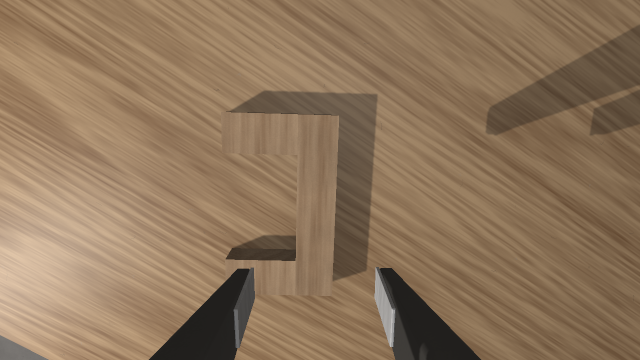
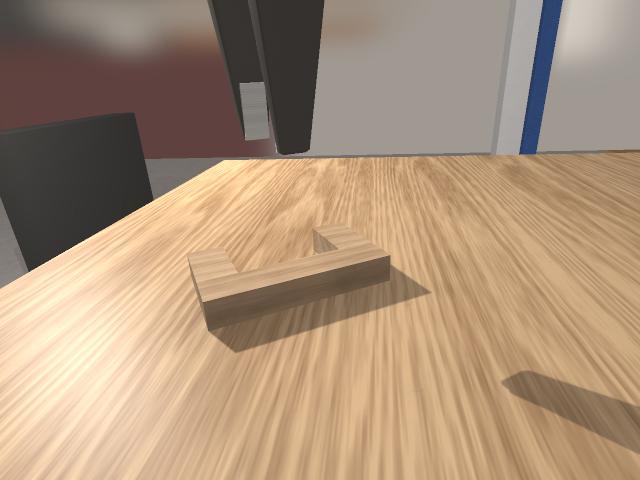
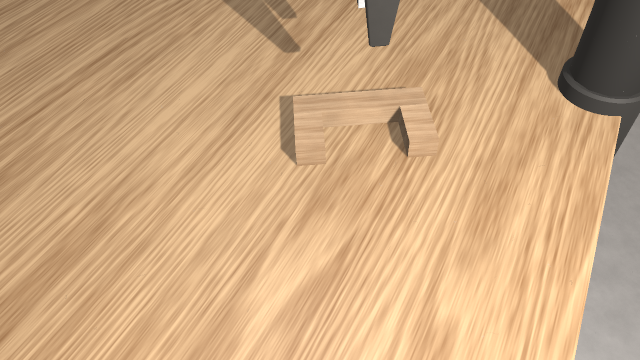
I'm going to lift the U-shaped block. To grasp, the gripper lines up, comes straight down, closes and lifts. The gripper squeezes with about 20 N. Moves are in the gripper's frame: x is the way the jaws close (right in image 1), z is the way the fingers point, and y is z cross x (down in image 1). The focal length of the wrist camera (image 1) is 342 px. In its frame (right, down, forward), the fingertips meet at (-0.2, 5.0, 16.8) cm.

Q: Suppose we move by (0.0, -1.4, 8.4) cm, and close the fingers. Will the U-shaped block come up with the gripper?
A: No
